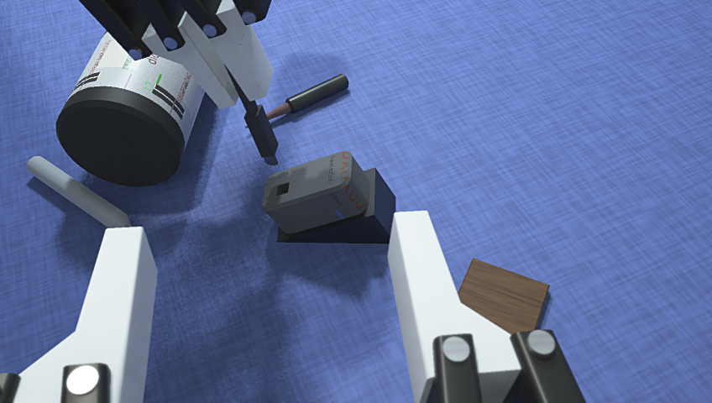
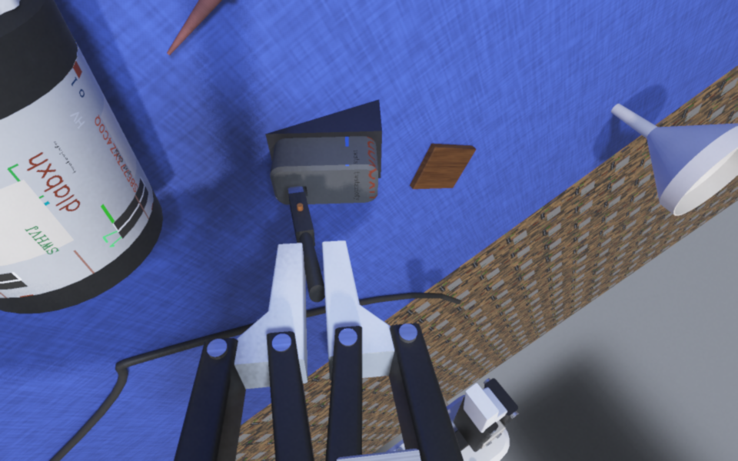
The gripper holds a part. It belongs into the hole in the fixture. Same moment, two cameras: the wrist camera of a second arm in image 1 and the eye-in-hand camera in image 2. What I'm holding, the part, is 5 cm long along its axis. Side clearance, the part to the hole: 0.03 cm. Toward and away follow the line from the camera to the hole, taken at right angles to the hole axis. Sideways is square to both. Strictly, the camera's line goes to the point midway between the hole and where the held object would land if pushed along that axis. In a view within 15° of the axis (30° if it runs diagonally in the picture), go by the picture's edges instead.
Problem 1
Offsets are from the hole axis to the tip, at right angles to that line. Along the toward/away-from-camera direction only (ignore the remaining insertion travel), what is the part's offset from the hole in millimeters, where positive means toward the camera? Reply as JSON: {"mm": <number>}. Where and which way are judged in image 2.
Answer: {"mm": 8.5}
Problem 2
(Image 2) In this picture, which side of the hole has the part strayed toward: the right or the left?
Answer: It has strayed toward the left.
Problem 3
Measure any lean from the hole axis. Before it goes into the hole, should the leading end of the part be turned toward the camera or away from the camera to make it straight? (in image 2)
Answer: toward
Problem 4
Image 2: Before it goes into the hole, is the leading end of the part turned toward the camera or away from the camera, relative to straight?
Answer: away
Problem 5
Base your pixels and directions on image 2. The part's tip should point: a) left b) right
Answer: b
